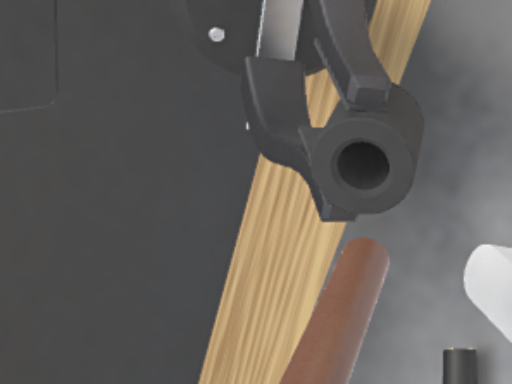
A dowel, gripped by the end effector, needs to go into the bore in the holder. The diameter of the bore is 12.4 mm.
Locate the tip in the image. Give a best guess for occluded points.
(366, 257)
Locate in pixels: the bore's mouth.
(362, 168)
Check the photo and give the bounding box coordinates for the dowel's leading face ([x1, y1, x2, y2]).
[346, 239, 386, 274]
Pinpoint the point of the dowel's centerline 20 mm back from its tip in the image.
(348, 300)
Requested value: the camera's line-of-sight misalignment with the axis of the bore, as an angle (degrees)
24
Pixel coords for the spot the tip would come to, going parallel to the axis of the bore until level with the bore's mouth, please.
(367, 254)
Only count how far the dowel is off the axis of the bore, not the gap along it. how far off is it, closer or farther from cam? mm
farther, 21.9 mm
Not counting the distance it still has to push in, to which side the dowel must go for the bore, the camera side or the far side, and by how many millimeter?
To the camera side, 21.9 mm.
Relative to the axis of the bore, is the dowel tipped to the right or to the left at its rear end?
Left
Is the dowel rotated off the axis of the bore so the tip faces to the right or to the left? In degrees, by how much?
3° right
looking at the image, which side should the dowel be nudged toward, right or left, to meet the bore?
left
